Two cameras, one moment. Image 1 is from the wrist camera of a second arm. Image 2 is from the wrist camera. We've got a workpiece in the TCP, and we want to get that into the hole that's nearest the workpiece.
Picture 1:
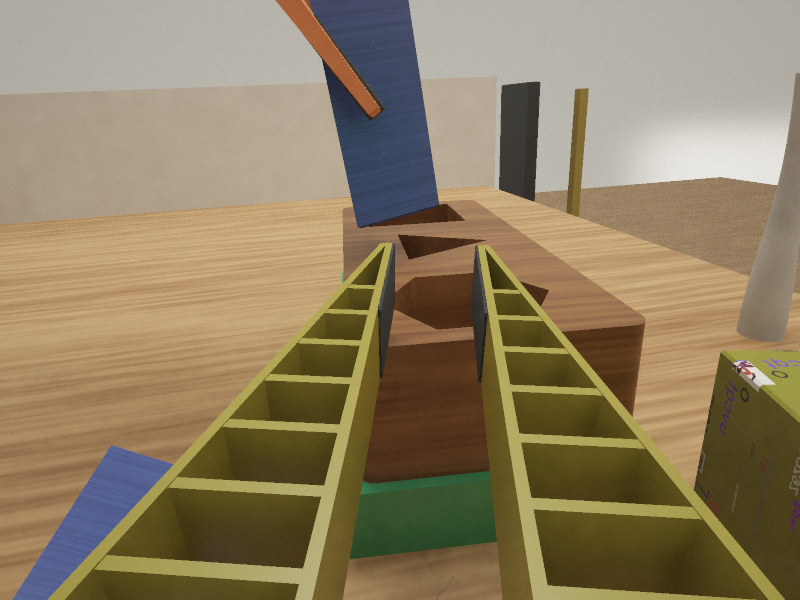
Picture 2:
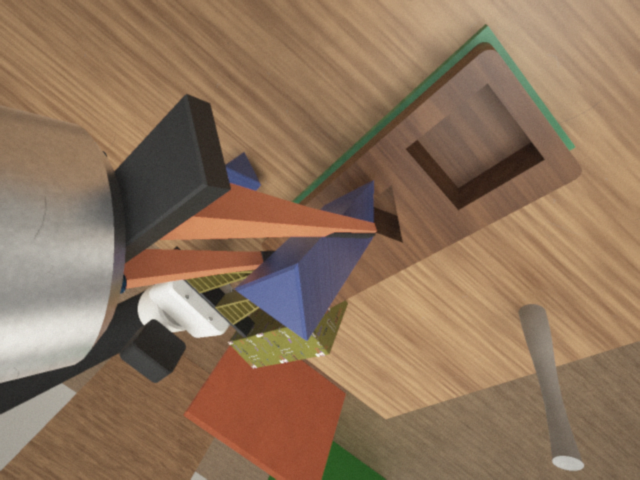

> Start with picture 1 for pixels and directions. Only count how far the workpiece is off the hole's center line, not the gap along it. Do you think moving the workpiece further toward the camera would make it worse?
Yes
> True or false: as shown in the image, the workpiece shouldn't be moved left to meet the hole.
True
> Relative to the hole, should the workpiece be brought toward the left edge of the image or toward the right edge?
It should be brought toward the right edge.
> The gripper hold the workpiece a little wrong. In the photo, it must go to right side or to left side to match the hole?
Right side
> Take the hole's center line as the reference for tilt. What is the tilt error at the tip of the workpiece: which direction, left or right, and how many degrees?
Right, 7.6°
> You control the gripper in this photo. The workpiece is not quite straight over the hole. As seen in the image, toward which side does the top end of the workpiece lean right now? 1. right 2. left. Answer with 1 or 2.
2
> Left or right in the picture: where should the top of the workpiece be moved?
Right
